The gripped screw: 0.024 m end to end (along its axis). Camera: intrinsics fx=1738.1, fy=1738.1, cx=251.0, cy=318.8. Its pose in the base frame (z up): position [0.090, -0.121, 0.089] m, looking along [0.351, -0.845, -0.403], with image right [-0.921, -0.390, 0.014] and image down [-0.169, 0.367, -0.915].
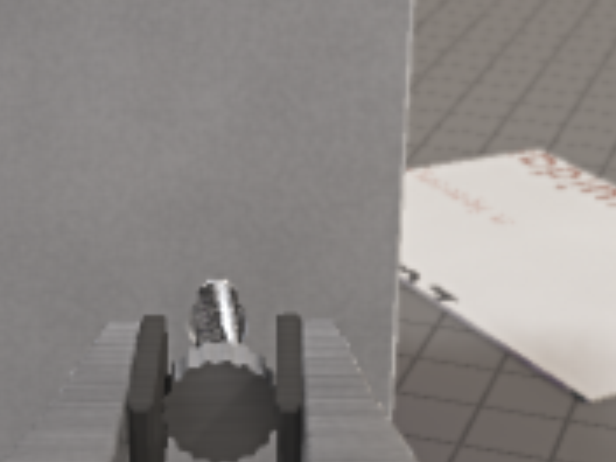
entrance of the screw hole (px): (217, 324)
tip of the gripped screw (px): (217, 297)
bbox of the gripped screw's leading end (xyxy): [195, 277, 238, 316]
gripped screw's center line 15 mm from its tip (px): (219, 367)
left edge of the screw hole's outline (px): (189, 322)
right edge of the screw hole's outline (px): (245, 327)
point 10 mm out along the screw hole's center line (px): (213, 369)
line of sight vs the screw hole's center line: 24°
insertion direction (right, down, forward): [0.02, -0.40, 0.91]
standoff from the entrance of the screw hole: 3.6 mm
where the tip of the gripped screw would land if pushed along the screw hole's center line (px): (218, 282)
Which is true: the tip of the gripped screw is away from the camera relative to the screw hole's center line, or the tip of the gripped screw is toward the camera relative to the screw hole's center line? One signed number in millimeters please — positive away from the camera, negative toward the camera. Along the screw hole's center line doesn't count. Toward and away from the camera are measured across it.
-4.4
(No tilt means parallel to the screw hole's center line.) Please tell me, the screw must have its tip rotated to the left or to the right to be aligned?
To the right.
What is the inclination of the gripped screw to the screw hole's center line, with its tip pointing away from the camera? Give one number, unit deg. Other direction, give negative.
0
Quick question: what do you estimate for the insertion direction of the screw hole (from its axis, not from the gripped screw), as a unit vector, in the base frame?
[0.37, -0.93, 0.00]
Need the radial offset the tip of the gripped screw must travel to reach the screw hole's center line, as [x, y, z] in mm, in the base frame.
[0.1, 0.0, -4.4]
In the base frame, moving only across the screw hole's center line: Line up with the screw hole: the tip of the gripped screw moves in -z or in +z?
-z
